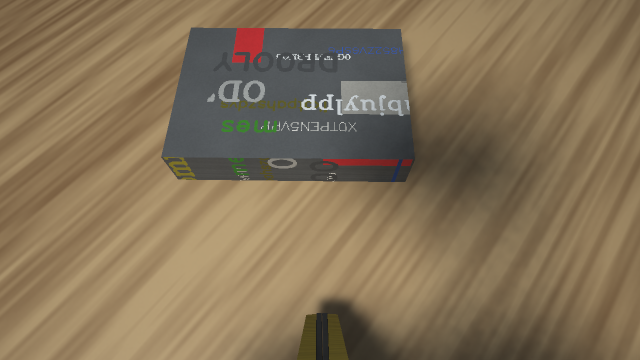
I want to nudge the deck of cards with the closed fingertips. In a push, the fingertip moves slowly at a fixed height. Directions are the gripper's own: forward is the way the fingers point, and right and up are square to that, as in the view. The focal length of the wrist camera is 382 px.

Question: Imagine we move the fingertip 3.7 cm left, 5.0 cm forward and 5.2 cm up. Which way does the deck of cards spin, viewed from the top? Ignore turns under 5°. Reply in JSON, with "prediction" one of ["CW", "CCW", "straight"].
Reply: {"prediction": "CW"}

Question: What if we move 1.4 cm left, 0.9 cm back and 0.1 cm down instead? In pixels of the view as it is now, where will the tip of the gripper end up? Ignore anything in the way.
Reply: (279, 345)

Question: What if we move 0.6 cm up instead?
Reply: (321, 305)
